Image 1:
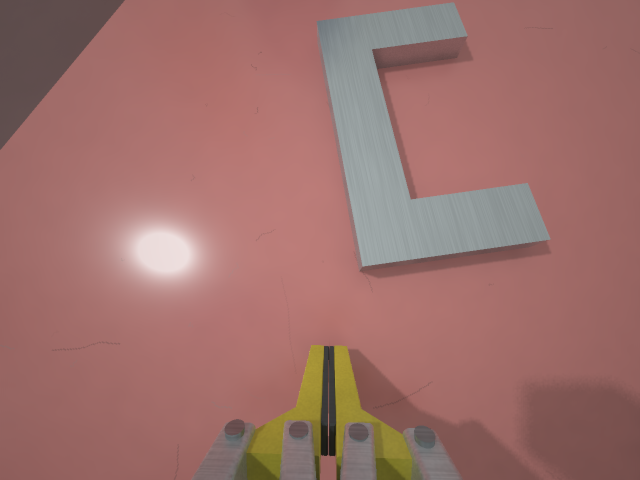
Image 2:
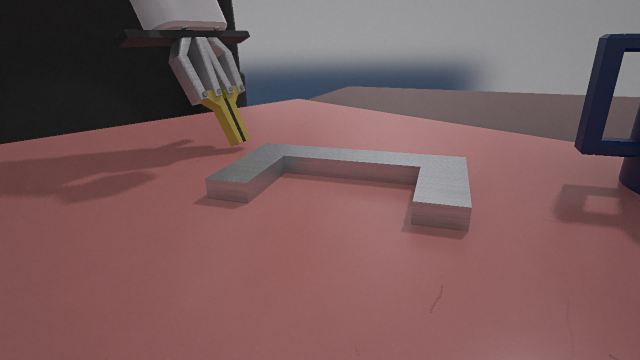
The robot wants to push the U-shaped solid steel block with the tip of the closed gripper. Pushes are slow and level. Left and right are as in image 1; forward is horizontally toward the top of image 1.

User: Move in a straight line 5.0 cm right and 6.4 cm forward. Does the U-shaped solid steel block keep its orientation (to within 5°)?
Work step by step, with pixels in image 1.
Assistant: The push goes from (329, 356) to (436, 205).
In image 1, it goes mostly up.
The center of mass is at (393, 124).
The push's line passes right of the center of mass.
Pushing up, right of the center of mass, turns it counterclockwise.
Answer: No.

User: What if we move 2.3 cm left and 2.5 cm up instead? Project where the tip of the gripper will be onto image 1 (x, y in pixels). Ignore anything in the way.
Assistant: (252, 368)
